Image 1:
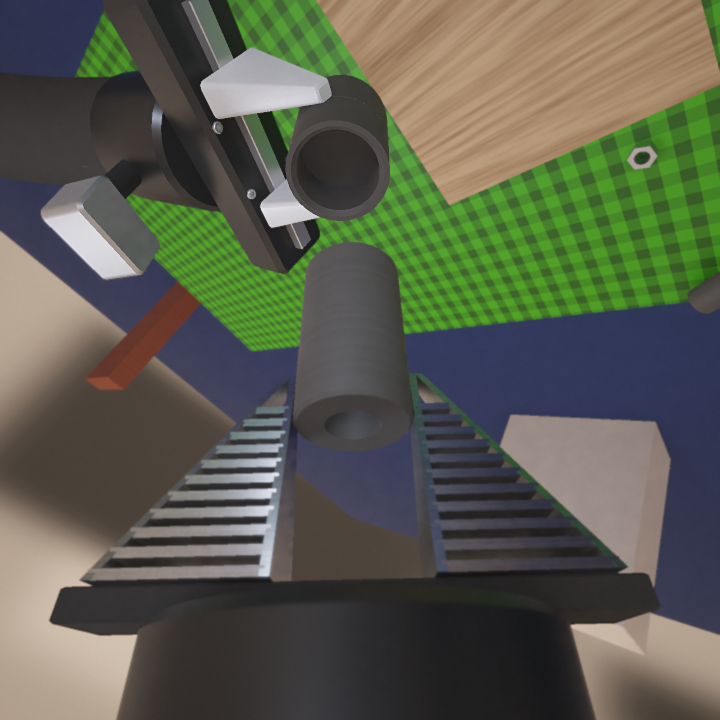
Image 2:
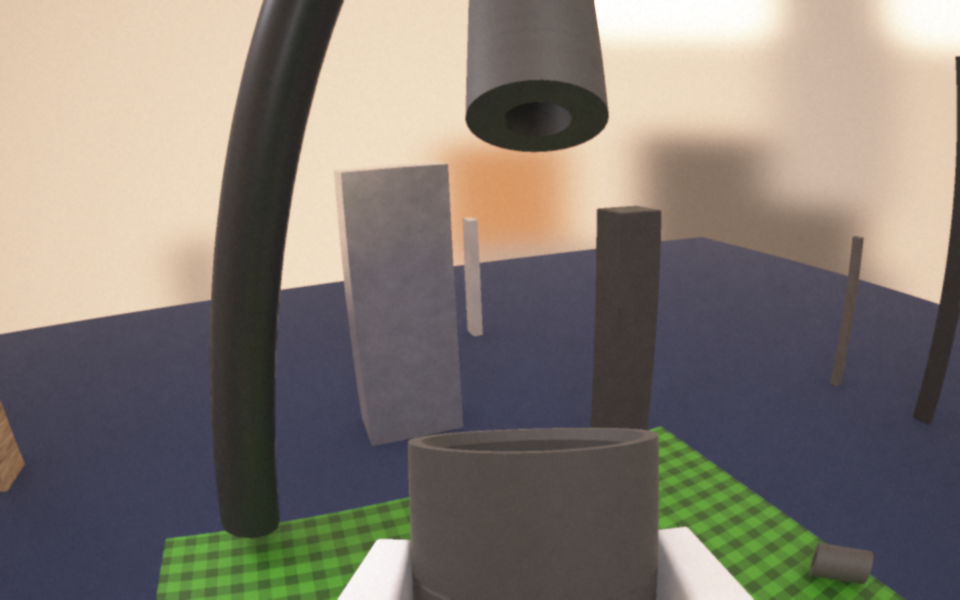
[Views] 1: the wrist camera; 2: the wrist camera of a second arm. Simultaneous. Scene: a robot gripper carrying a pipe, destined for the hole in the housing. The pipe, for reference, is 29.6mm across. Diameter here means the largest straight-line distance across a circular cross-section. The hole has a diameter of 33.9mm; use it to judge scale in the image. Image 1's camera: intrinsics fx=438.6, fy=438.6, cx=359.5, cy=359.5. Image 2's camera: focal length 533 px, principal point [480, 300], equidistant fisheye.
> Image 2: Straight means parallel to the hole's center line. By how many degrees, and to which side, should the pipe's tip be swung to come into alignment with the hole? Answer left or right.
2 degrees, right

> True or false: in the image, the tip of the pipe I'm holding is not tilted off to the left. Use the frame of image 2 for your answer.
False

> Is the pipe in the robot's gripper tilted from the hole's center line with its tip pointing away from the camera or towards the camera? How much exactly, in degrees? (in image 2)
Towards, 2 deg

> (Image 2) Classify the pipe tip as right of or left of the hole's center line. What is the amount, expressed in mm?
Right, 3.3 mm

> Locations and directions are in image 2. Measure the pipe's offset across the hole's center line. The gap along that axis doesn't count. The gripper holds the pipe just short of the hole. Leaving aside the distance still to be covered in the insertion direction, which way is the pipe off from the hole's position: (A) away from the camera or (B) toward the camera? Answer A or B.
A
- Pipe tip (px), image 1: [351, 280]
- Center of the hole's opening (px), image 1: [337, 175]
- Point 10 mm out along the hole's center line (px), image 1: [336, 188]
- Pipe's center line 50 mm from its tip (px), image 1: [353, 416]
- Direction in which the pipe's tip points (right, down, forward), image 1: [-0.02, -0.79, 0.62]
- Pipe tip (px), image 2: [537, 120]
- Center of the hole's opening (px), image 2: [533, 438]
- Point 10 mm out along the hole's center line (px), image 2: [531, 379]
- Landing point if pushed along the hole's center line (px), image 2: [552, 434]
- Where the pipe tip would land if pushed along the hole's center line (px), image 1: [356, 179]

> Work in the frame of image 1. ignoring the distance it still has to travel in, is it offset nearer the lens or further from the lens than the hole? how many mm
further from the lens, 1.3 mm

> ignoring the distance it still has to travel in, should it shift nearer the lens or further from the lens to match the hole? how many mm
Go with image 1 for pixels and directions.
nearer the lens, 1.3 mm
